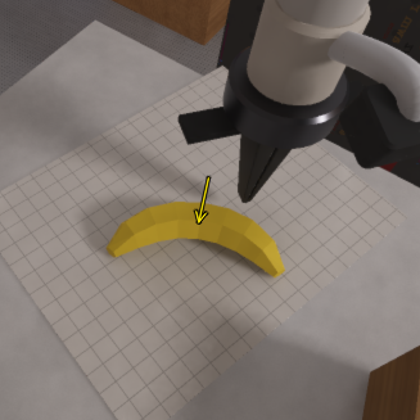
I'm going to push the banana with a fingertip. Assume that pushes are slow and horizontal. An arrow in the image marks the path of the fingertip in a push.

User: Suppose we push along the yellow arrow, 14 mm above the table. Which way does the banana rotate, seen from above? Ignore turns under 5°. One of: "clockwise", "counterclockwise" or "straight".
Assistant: straight
